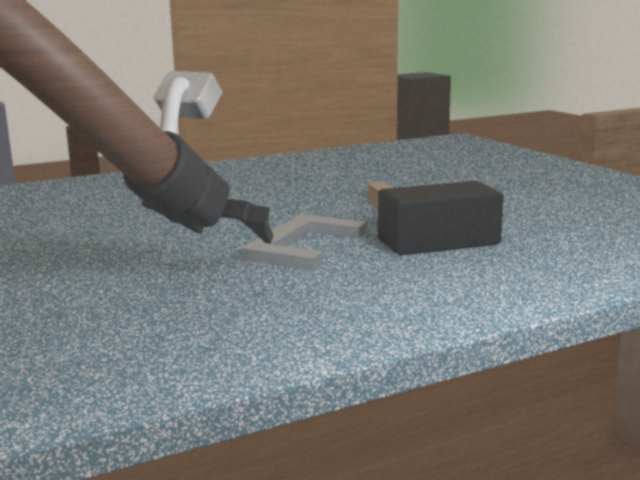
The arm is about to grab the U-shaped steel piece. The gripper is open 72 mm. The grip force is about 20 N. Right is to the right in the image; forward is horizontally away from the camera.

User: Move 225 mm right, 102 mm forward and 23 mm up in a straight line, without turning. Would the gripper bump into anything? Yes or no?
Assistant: Yes
